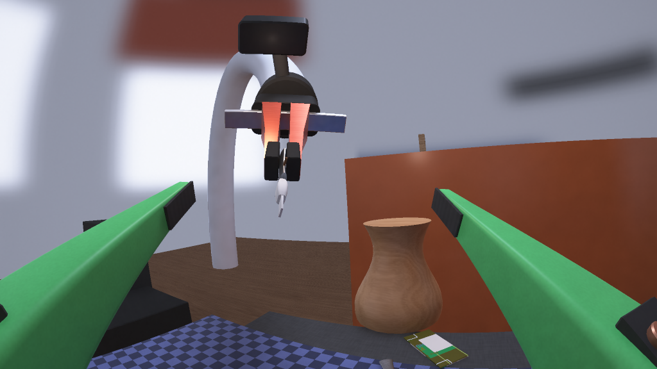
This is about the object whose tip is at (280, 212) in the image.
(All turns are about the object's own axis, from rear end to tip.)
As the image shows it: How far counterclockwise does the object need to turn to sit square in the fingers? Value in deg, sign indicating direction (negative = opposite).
12
